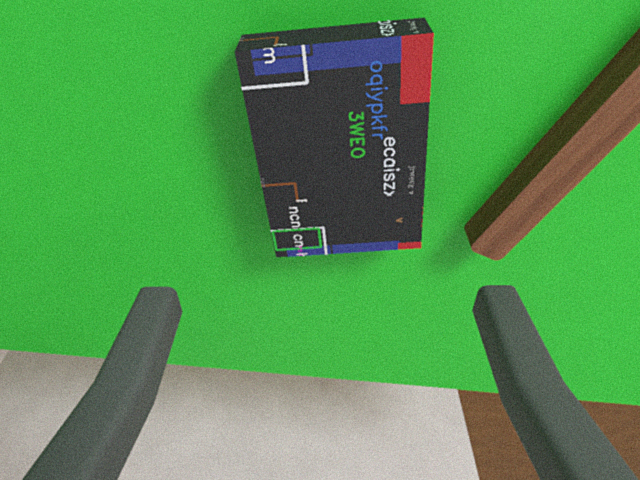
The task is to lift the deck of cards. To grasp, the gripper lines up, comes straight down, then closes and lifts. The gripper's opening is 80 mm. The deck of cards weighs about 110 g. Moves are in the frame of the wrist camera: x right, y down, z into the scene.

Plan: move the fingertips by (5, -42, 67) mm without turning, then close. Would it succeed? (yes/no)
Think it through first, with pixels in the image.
Open fingertips: (239, 177) and (433, 176)
Their height above the table: 26 mm
Way in: clear.
Between the pads: nothing. They close 6 mm short of it.
Answer: no

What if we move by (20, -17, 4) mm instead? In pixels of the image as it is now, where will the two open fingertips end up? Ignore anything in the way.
(254, 239) and (541, 238)

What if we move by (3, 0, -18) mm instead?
(169, 311) and (512, 310)

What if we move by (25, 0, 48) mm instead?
(284, 285) and (500, 284)

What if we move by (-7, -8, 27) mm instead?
(183, 266) and (426, 264)

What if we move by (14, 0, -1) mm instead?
(232, 302) and (529, 301)

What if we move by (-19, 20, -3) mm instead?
(105, 379) and (407, 379)
